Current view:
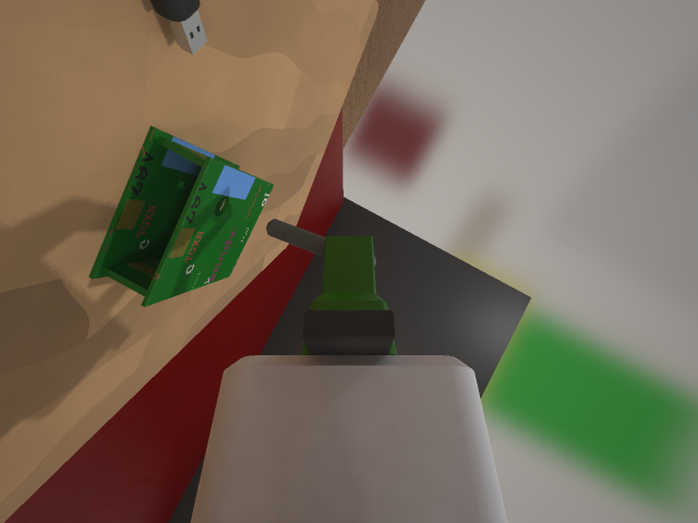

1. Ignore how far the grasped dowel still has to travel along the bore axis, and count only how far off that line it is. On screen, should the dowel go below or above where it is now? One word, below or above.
below
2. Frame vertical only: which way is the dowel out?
Toward the top
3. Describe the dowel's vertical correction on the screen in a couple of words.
Move it down
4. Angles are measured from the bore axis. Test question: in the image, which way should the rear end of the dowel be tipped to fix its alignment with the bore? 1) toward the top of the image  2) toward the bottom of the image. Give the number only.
2
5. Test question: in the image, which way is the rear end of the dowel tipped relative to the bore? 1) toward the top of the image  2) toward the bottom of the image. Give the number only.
1
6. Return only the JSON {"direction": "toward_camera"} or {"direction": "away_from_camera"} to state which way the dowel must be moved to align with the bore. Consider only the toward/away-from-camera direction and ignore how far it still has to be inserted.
{"direction": "toward_camera"}
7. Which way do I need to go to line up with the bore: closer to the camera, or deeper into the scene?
Closer to the camera.
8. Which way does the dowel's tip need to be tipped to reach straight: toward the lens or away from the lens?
Toward the lens, by 13.4°.
